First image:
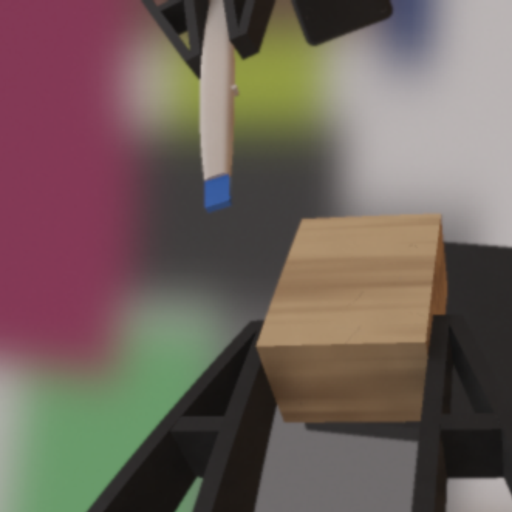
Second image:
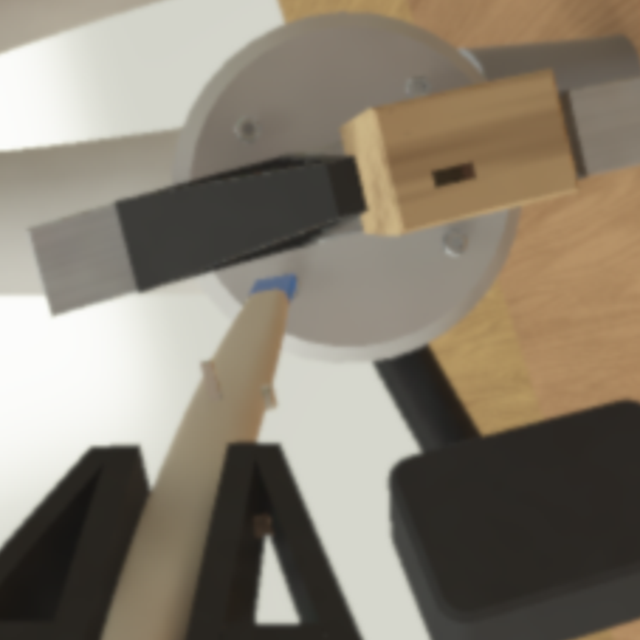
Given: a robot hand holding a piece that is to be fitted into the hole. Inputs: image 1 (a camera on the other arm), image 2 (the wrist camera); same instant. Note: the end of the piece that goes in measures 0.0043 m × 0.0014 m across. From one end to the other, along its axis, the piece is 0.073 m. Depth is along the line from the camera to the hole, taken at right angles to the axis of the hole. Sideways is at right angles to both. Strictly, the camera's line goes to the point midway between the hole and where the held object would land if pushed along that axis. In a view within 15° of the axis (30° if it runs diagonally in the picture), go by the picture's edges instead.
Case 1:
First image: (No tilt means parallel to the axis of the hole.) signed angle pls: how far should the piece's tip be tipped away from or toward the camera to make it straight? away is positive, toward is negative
-4°

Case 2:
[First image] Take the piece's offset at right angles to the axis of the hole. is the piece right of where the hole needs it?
no

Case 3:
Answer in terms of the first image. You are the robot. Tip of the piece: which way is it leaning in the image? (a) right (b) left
a

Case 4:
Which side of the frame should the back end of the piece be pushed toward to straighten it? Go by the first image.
Right

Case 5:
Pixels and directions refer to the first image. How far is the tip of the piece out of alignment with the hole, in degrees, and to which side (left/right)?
21 degrees, right
